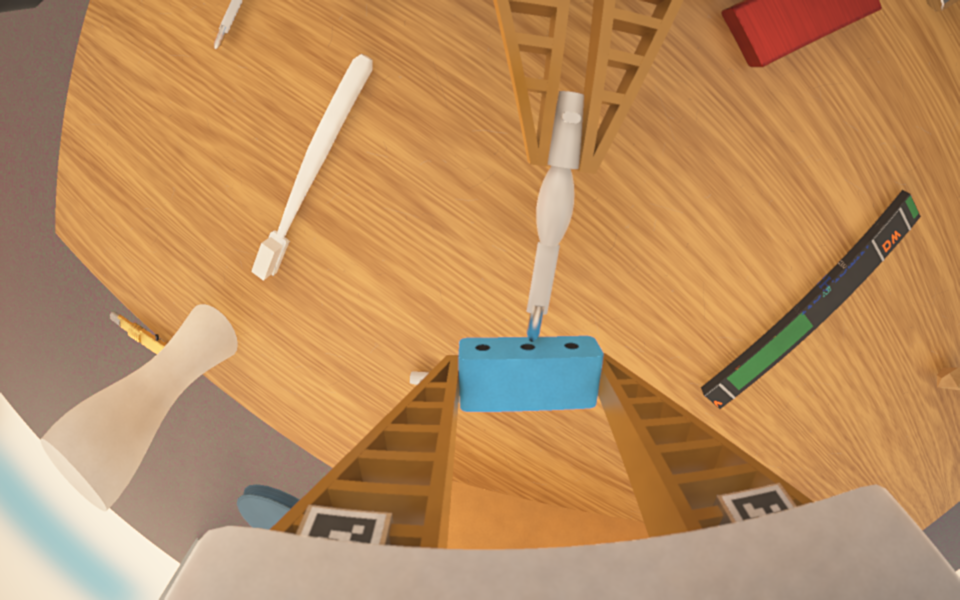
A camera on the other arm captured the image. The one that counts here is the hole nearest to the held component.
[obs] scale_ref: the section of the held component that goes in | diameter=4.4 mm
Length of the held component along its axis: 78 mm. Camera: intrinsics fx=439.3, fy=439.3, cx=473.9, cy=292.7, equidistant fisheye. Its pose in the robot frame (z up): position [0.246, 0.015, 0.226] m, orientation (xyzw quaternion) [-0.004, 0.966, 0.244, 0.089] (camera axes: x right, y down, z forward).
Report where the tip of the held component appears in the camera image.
(531, 340)
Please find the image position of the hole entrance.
(527, 346)
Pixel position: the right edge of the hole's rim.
(535, 347)
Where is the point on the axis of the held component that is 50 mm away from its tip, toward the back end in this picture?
(557, 188)
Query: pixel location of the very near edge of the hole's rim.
(527, 350)
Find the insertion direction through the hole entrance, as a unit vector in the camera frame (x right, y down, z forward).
[0.01, 0.94, 0.34]
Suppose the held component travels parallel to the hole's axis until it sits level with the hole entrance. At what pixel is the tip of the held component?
(531, 344)
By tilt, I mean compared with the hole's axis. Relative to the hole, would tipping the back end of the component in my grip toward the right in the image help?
No
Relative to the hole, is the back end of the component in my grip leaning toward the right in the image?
Yes
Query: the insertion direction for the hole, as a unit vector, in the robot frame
[0.00, 0.99, 0.15]
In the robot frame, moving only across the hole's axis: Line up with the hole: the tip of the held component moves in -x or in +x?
+x
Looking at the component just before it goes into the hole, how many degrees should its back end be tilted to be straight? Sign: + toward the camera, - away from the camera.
-2°
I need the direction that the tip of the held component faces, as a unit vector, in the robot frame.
[0.12, 0.99, 0.11]
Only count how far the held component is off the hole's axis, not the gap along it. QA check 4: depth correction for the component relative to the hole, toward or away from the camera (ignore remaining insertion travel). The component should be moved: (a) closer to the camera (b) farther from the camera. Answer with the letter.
a
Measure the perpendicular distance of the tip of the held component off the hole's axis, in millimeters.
2.0 mm
